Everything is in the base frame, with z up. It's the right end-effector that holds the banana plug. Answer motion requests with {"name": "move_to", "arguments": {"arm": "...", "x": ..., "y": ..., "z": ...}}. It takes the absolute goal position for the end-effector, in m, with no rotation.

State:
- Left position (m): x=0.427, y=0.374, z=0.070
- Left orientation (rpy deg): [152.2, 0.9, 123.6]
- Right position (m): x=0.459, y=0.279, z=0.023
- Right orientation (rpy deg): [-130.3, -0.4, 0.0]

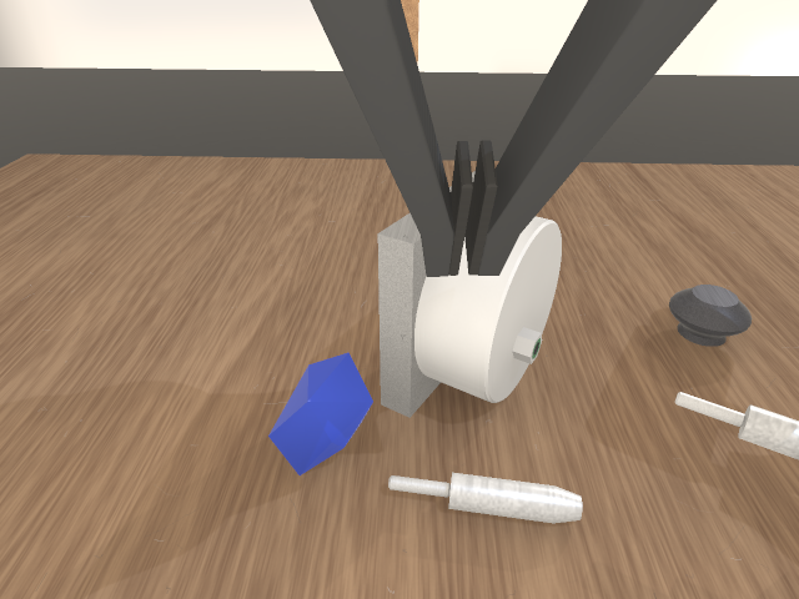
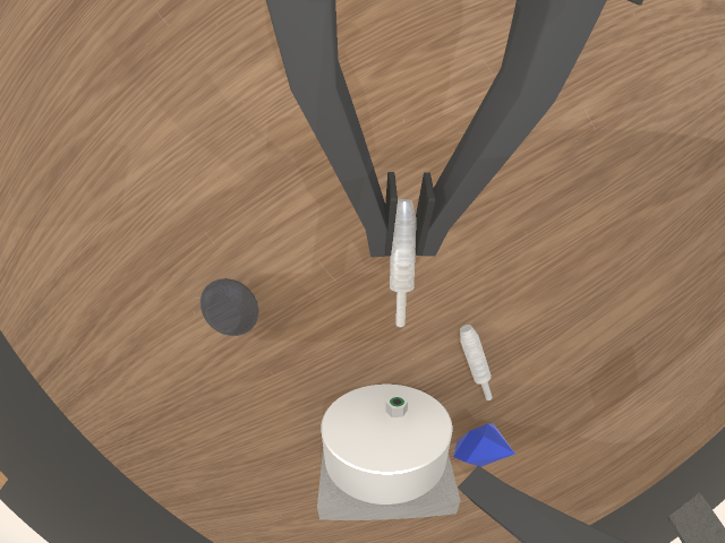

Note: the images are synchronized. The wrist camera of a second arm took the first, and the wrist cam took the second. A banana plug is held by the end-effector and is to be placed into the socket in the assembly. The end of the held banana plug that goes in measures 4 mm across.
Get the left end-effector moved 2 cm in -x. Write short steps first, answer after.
Now at x=0.427, y=0.374, z=0.070
Move by x=-0.020, y=0.000, z=0.000
x: 0.427 - 0.020 = 0.407
y: 0.374 + 0.000 = 0.374
z: 0.070 + 0.000 = 0.070
Final answer: {"name": "move_to", "arguments": {"arm": "left", "x": 0.407, "y": 0.374, "z": 0.070}}
